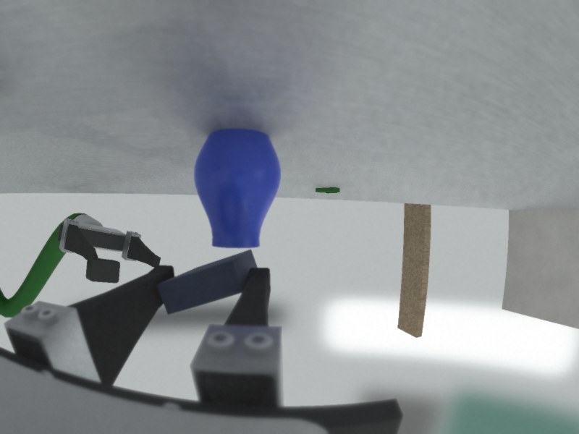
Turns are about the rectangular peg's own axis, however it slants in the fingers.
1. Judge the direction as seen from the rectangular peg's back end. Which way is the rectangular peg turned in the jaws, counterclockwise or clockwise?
Counterclockwise
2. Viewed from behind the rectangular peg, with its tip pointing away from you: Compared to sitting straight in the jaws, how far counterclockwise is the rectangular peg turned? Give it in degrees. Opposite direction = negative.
19
